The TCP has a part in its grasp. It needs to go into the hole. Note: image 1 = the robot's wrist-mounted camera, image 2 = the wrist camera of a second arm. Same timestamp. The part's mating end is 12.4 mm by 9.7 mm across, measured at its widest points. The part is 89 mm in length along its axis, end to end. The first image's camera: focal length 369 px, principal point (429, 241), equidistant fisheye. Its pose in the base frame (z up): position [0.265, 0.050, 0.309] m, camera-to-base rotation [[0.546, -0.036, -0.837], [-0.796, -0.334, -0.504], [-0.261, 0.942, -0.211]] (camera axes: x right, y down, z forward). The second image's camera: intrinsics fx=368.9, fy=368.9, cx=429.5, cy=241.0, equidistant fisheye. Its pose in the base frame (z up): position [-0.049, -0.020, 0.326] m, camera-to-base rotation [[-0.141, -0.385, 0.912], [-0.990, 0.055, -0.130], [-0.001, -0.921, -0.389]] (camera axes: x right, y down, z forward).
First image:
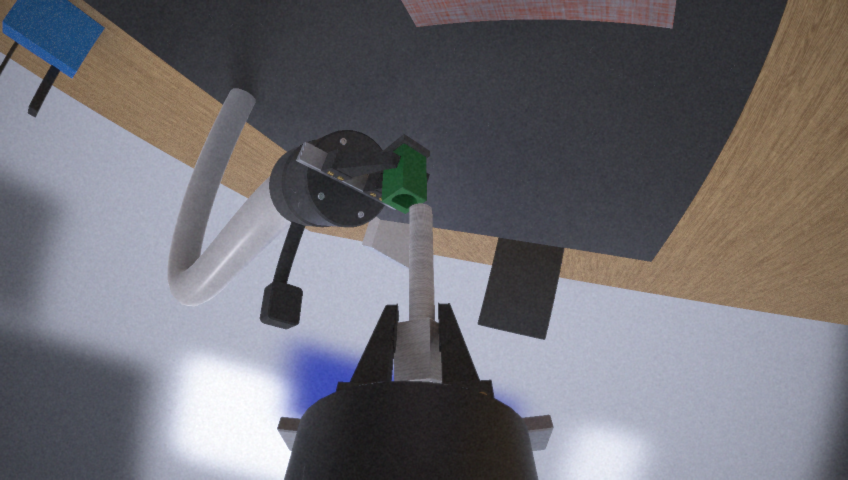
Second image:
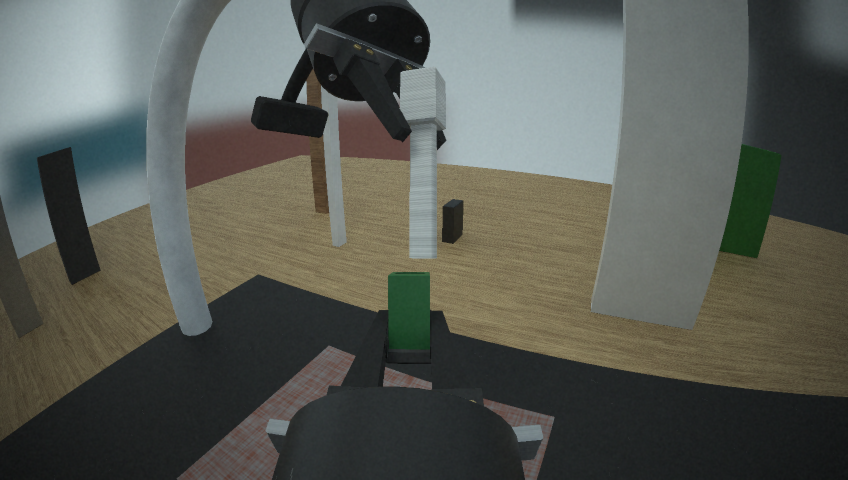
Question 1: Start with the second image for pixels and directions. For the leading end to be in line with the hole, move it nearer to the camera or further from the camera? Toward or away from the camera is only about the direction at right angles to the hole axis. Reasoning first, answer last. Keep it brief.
The second image: leading end at (423, 258), hole at (410, 273)
The first image: leading end at (420, 210), hole at (404, 201)
Let g be the gap along the axis, d the offset away from the second image's camera, and s the offset to the right in the second image
s ≈ 5.9 mm
In the second image it looks 6.9 mm out along the axis: 1.0 g + 0.08 d = 6.9
In the first image it looks 8.6 mm across the axis (right is positive): 0.62 d + 0.78 s = 8.6
Solving: g = 6.4 mm, d = 6.4 mm
Final answer: nearer
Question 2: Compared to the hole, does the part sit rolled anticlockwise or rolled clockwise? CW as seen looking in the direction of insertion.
clockwise
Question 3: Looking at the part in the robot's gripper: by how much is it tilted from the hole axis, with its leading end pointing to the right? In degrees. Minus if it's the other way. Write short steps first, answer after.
Leading end at (423, 258)
50 mm back along its center line: (423, 149)
If it were straight, that would be at (423, 149)
The difference has a component of 0.0 px to the left
At about 2.16 px/mm, that's 0.0 / 2.16 = 0.0 mm
Its tail end leans asin(0.0 / 50) = 0° that way
Final answer: 0
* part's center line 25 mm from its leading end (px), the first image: (420, 252)
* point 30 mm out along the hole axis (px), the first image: (403, 251)
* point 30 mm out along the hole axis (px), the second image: (410, 204)
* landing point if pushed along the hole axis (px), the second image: (423, 272)
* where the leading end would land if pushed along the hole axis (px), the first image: (420, 200)
